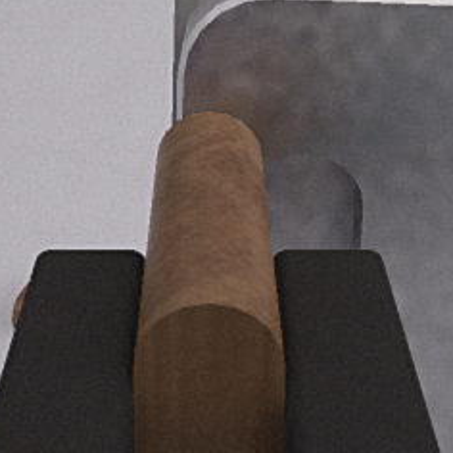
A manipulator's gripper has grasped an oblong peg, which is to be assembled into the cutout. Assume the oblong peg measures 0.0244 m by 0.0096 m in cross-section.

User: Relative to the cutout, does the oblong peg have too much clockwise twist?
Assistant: No.
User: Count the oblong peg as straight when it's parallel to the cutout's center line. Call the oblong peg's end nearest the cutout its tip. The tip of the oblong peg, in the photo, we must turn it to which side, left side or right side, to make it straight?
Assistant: right
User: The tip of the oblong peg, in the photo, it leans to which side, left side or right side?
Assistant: left
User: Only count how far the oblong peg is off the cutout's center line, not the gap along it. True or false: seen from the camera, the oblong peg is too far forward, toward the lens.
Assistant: True
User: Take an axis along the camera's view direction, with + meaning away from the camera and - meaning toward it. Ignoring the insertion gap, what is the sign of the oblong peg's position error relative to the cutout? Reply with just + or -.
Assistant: -
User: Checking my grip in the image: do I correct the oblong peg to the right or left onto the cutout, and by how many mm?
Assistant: Right, 8.5 mm
